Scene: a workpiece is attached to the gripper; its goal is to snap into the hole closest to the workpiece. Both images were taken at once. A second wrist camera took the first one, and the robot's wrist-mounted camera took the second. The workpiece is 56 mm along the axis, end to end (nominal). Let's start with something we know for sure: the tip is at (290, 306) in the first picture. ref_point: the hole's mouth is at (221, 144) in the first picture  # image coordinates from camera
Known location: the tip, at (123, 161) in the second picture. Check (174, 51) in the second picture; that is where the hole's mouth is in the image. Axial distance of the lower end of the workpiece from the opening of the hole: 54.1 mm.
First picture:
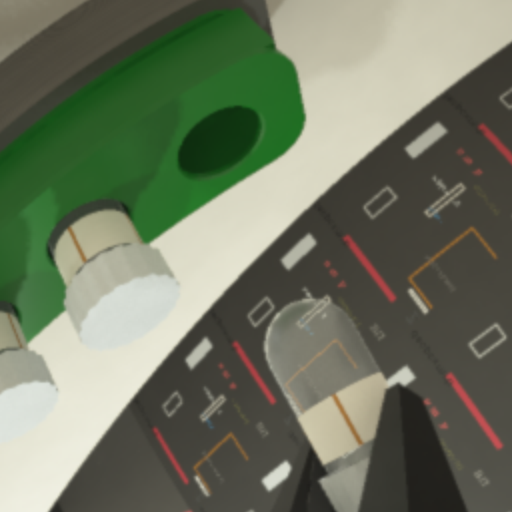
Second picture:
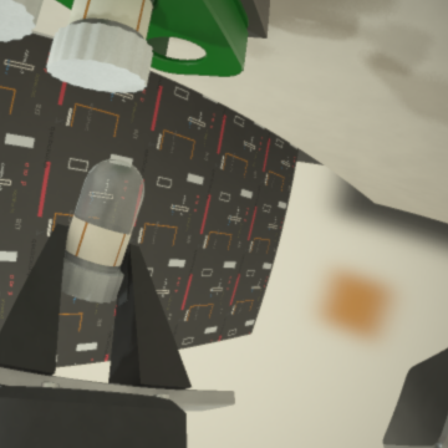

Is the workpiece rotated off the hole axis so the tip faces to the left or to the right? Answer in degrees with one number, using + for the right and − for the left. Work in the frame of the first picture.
6
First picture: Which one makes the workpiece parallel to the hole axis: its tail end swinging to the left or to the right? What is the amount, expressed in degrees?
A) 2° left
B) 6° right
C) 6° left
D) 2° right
B
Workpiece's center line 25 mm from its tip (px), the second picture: (104, 217)
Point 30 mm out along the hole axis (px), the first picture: (270, 210)
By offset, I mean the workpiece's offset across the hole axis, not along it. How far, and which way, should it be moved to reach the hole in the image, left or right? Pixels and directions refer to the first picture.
10.7 mm right
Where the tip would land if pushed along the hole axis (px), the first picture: (201, 177)
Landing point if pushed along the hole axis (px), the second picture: (147, 42)
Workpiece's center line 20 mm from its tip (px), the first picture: (325, 370)
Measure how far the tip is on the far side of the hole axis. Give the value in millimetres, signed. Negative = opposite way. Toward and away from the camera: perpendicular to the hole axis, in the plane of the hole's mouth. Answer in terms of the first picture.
7.6
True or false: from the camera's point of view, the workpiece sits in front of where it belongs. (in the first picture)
False
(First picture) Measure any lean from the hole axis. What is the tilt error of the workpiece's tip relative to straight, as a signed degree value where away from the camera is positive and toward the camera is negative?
-5°
